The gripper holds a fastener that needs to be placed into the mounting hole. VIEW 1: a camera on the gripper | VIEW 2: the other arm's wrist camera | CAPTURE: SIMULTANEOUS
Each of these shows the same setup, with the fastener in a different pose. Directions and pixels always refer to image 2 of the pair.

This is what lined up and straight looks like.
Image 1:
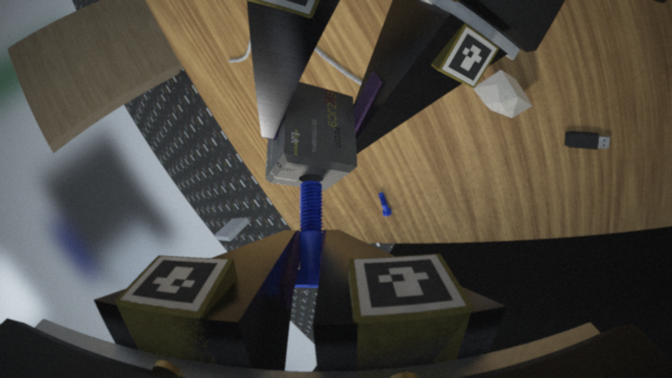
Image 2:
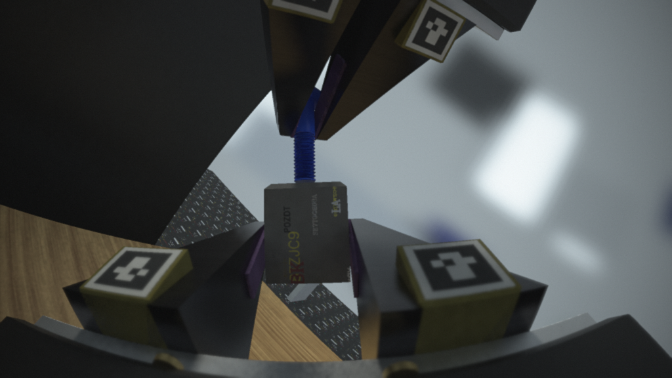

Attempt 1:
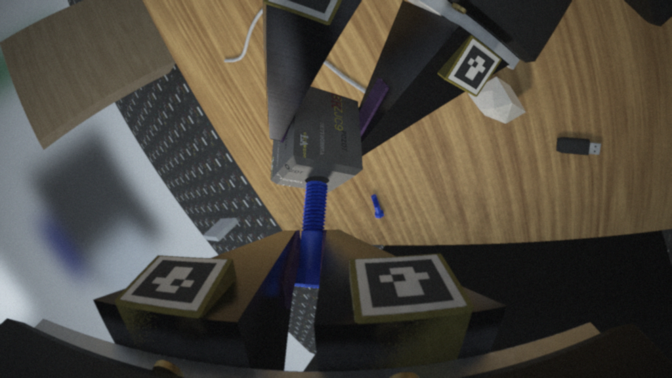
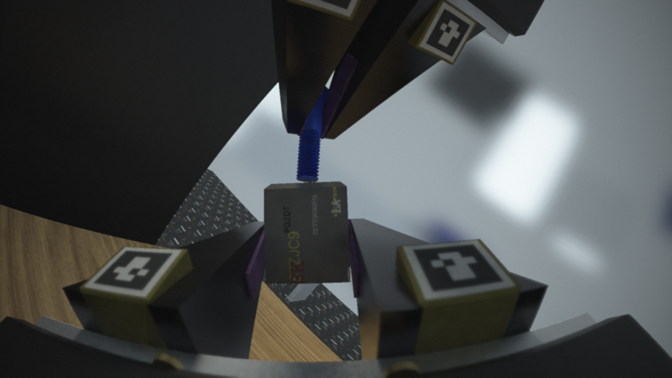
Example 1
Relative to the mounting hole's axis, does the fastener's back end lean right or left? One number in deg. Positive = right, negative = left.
5
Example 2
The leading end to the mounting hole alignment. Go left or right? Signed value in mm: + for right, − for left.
-0.8
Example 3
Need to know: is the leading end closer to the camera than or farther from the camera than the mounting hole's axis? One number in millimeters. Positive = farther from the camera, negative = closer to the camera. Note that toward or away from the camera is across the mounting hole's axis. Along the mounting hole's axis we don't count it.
-2.2
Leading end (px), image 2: (307, 180)
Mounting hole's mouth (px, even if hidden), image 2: (304, 187)
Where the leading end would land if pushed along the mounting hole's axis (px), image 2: (307, 186)
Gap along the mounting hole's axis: 2.4 mm

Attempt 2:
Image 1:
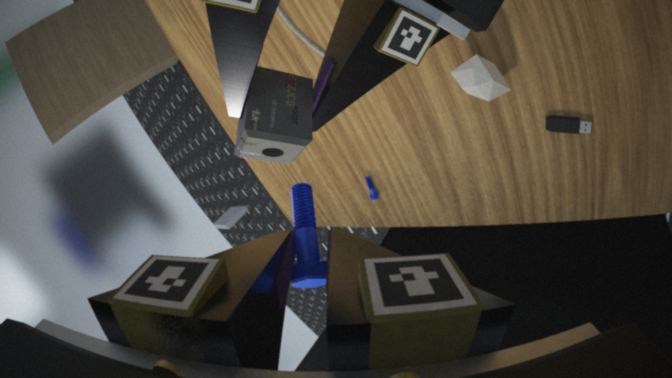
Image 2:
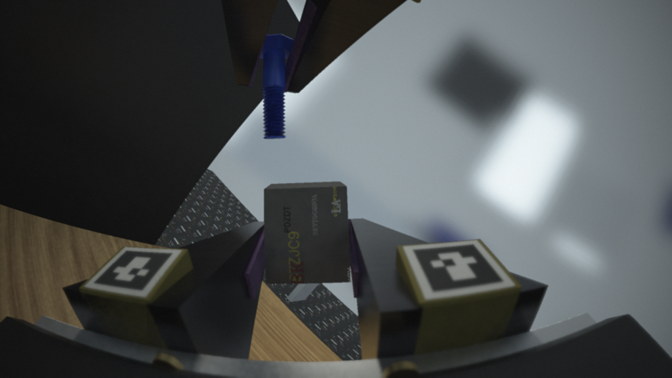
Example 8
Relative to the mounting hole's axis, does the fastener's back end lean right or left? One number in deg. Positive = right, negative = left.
-2
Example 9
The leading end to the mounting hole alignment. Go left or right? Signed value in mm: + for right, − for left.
10.5
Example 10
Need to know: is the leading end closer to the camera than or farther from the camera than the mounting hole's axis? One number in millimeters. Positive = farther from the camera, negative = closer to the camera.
-6.6
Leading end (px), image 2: (274, 138)
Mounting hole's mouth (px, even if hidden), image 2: (304, 187)
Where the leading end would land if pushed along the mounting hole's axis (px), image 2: (274, 184)
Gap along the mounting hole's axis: 16.1 mm

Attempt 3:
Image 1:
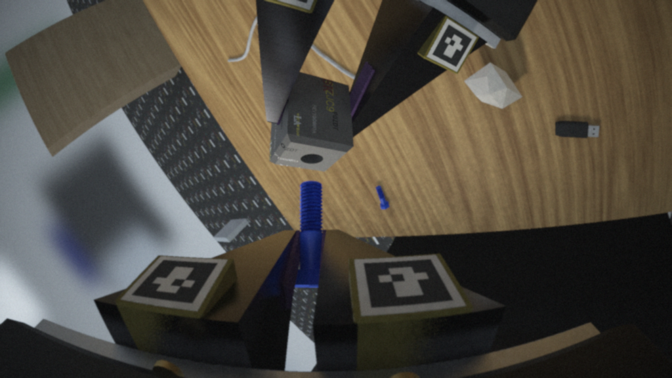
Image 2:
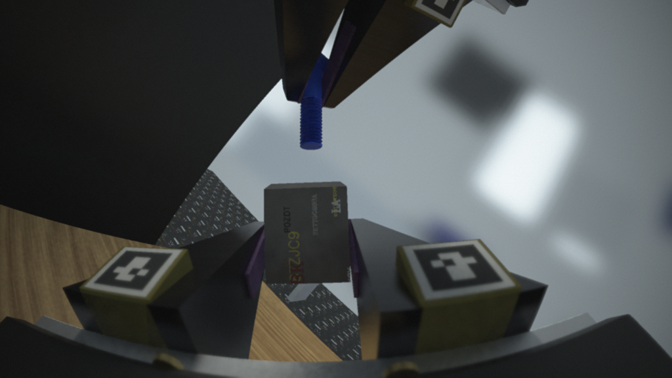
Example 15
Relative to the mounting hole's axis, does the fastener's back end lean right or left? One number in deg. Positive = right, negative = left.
1
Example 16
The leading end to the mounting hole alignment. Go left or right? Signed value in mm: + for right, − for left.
-2.4
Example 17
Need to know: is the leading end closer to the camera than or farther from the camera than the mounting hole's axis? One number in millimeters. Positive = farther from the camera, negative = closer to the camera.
-6.2
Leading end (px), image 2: (311, 146)
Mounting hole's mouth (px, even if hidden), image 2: (304, 187)
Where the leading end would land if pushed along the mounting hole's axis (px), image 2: (311, 184)
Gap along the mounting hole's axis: 13.1 mm

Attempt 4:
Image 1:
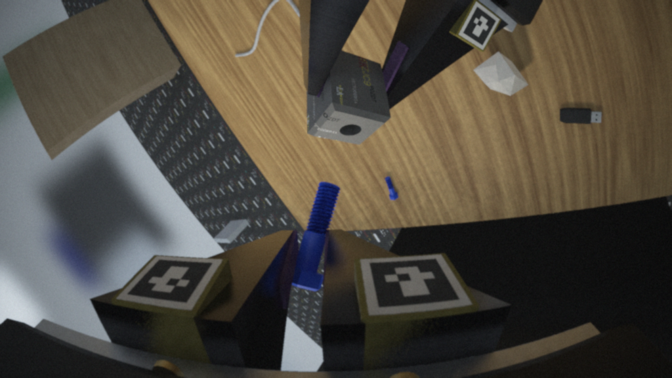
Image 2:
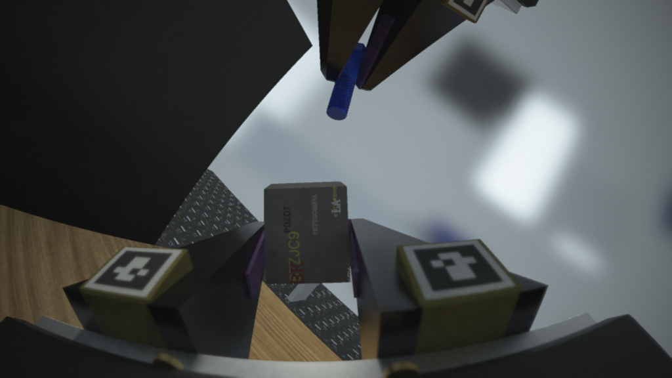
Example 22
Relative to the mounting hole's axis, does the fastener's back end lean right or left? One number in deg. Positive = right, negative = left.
15
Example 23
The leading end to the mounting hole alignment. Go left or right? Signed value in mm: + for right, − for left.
-11.9
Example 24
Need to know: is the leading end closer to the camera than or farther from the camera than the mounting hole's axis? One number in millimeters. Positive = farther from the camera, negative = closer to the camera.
-2.9
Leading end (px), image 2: (336, 114)
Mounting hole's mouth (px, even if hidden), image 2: (304, 187)
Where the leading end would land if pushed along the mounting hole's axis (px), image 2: (339, 185)
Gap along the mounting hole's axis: 26.3 mm
